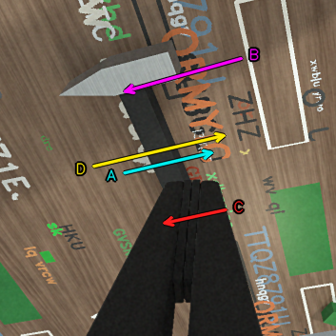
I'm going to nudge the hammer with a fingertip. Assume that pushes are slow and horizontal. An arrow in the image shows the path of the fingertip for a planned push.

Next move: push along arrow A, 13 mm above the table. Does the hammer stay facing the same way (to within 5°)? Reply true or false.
false
